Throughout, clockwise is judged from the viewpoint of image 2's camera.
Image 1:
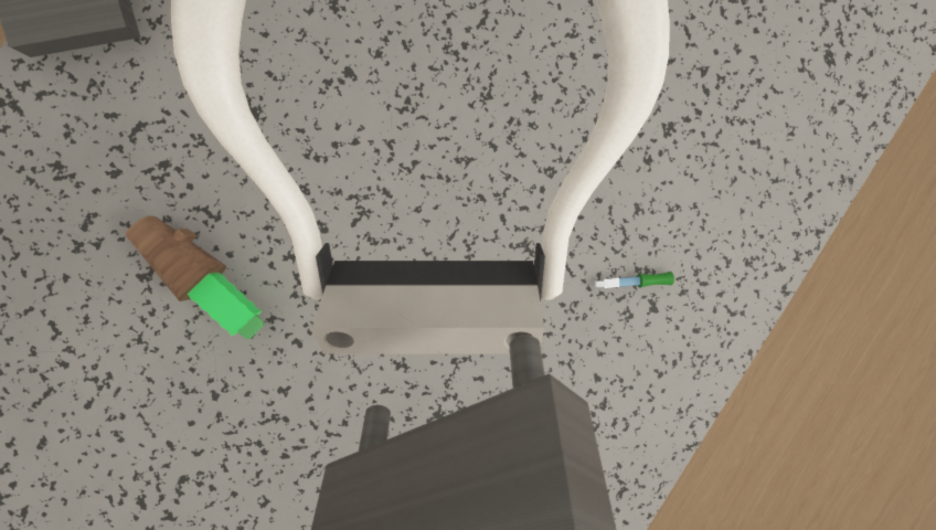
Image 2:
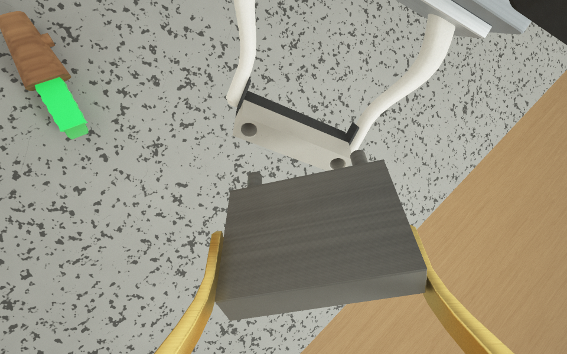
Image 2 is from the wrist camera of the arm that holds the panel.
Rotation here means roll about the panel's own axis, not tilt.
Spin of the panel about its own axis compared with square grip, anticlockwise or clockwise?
anticlockwise
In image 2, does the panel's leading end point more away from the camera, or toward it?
away
